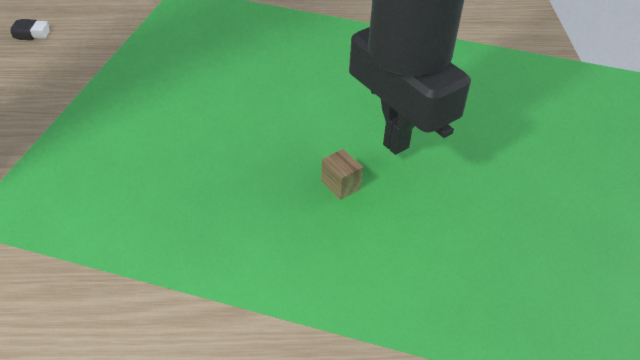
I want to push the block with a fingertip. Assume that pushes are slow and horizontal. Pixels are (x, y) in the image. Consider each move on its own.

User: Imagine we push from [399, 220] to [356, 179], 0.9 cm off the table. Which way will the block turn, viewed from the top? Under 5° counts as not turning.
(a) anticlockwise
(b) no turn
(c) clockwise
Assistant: a

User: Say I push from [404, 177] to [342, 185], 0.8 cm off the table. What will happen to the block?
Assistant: It slides, and turns clockwise by about 35° (seen from above).

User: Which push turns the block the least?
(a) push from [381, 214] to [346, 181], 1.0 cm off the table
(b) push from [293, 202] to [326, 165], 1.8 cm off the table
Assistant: (a)

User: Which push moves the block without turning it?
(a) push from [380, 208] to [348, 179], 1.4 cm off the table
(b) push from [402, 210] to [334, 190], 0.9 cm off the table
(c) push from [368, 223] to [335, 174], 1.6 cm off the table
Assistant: (a)
